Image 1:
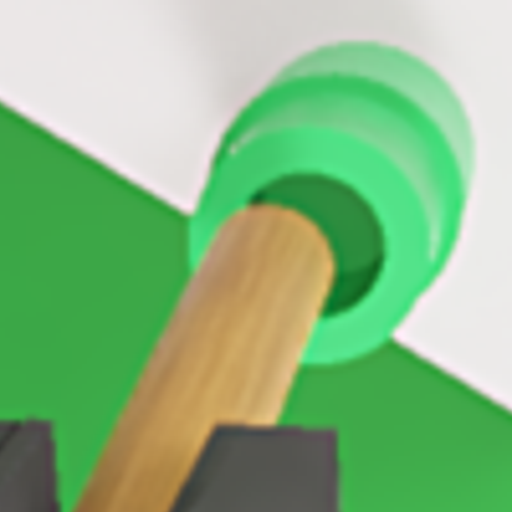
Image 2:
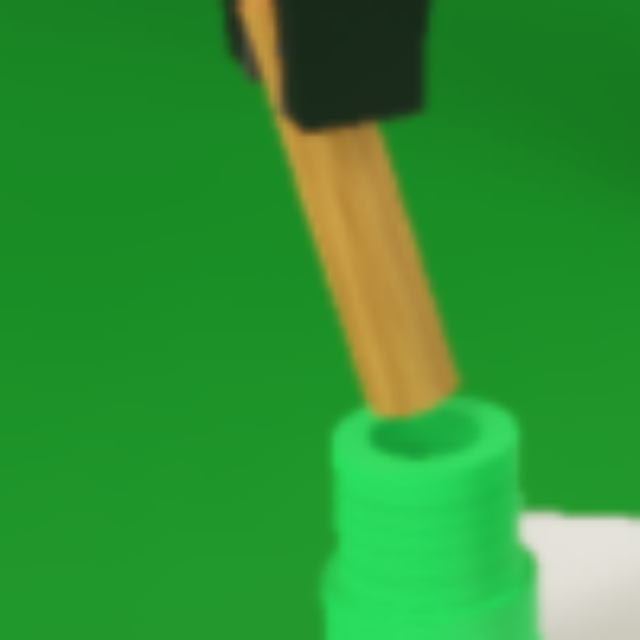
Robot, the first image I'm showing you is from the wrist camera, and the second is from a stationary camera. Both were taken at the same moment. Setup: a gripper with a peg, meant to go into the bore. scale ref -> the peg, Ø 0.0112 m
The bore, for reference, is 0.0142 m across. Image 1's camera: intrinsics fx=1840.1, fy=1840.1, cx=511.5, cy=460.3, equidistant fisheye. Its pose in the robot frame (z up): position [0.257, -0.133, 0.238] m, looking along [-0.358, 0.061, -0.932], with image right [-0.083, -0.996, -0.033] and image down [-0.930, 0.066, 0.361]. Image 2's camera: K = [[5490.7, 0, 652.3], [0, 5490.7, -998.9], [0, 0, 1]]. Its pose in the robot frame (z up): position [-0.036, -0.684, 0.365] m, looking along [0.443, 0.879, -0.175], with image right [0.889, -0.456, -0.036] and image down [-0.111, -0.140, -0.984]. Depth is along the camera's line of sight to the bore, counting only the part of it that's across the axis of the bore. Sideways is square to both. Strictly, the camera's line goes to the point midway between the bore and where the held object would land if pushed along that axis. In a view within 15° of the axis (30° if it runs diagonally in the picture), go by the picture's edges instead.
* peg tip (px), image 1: (270, 261)
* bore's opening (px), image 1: (309, 247)
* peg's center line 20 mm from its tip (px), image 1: (216, 379)
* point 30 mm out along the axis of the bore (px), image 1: (255, 346)
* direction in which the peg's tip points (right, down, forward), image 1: [0.11, -0.57, 0.82]
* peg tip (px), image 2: (413, 393)
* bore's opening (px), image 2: (425, 434)
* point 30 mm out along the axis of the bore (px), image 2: (414, 202)
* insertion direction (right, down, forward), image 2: [0.04, 0.98, 0.18]
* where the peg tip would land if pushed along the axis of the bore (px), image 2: (415, 425)
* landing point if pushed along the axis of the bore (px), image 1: (278, 249)
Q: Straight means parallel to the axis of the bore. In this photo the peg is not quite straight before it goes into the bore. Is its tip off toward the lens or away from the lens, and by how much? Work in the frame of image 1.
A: Toward the lens, 14°
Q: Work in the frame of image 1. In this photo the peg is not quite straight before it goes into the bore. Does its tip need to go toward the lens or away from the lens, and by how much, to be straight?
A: Away from the lens, 14°
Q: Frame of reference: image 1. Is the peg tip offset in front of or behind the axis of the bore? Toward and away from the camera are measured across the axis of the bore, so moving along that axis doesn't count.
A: behind
